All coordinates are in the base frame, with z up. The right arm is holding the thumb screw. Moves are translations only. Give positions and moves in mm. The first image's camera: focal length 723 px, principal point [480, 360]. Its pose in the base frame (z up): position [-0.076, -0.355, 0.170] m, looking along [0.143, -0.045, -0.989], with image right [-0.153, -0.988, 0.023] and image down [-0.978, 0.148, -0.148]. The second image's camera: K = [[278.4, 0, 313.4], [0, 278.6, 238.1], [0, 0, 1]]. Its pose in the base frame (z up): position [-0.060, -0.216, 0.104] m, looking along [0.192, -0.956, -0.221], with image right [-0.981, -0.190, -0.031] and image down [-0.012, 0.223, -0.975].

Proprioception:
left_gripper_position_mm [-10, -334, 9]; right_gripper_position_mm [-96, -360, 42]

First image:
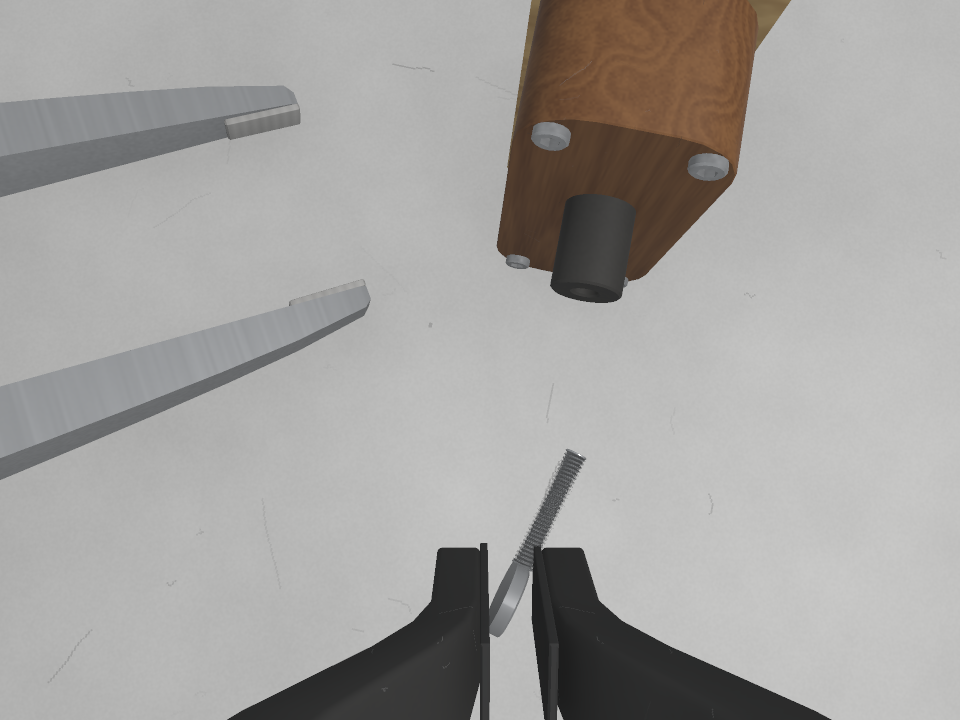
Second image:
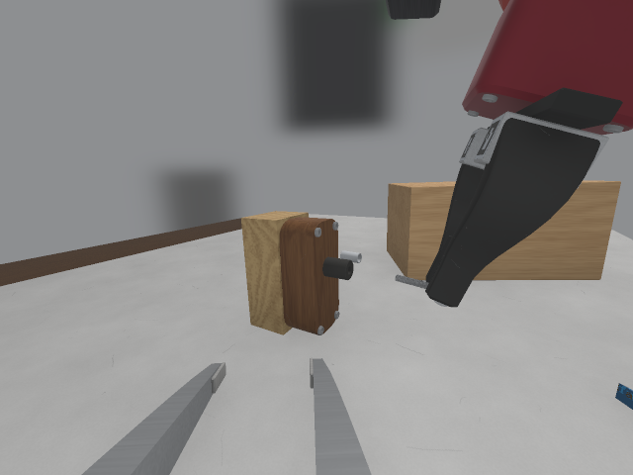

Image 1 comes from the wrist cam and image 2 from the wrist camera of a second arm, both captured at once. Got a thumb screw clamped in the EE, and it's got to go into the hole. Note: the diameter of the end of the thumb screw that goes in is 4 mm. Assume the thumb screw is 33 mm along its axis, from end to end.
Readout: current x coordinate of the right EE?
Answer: -96
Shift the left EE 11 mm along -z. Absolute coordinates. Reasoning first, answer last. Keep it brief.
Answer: Now at [-10, -334, 9]
Move by [0, 0, -11]
x: -10 + 0 = -10
y: -334 + 0 = -334
z: 9 - 11 = -2
=> [-10, -334, -2]
